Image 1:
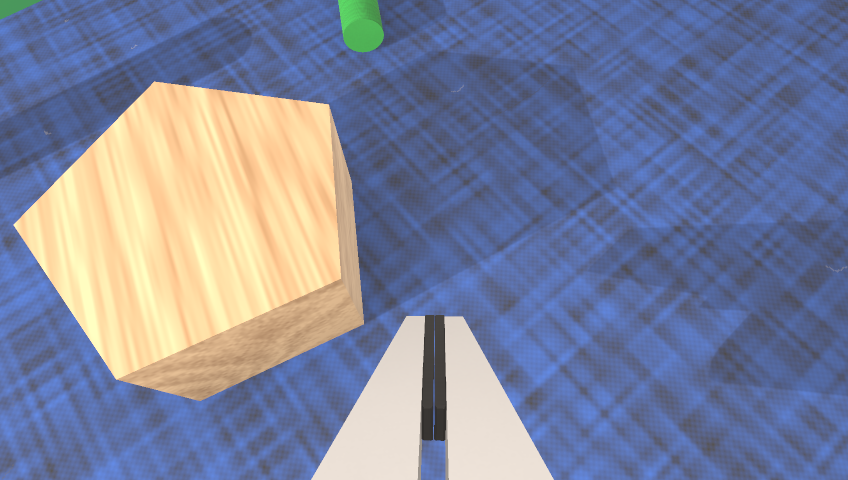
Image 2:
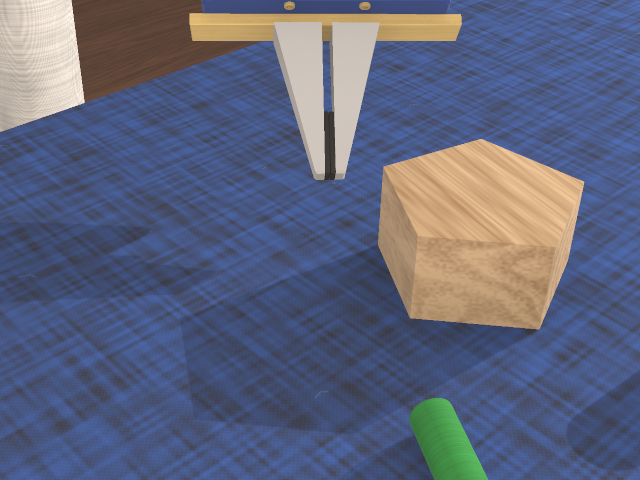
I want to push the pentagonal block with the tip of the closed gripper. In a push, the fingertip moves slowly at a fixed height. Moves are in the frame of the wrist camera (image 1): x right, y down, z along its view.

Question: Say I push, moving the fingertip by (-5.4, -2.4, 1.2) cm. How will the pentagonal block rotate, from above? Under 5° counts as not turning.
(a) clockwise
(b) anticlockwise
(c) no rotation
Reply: c

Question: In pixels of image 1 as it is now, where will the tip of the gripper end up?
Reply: (235, 234)

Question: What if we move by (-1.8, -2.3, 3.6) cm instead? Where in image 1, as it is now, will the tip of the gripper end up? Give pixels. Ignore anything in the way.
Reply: (375, 236)

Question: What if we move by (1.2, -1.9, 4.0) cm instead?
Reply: (467, 250)

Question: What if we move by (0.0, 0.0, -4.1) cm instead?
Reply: (440, 376)

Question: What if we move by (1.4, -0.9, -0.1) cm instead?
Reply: (491, 294)
